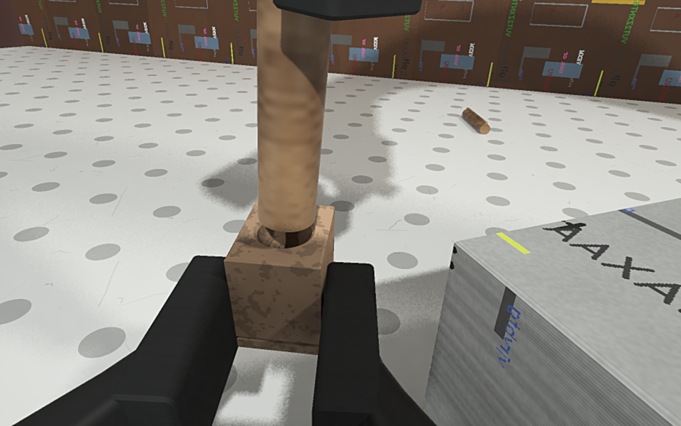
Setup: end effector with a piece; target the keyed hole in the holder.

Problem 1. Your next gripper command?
Swing the piece's rear end 5 degrees left, pivoting on its leading end. Shift the piece 0.6 mm left and 3.2 mm farther from the camera. Then guide it straight in.
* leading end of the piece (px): (286, 215)
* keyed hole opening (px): (284, 229)
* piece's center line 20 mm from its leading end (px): (291, 108)
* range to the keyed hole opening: 8.1 cm
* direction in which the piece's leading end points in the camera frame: [-0.11, 0.83, 0.54]
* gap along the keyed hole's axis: 5.4 mm
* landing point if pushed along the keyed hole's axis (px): (288, 239)
